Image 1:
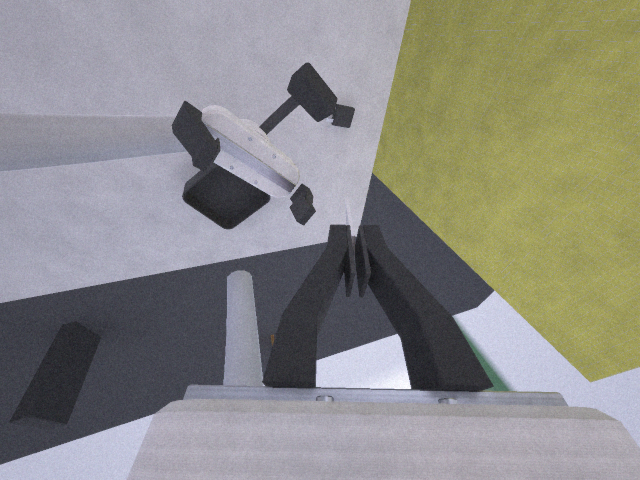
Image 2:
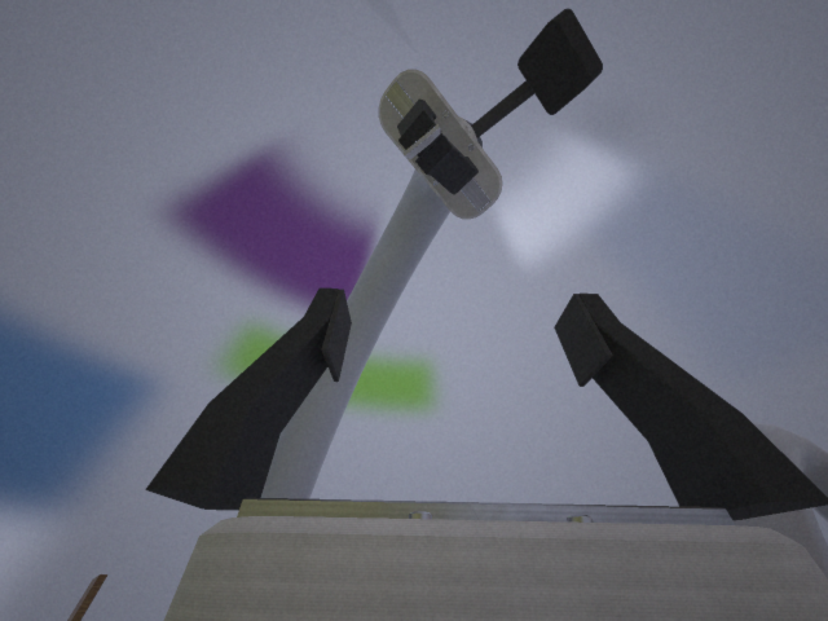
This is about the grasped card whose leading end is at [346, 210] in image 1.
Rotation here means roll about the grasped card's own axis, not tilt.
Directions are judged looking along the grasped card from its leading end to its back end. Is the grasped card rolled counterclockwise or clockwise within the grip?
clockwise
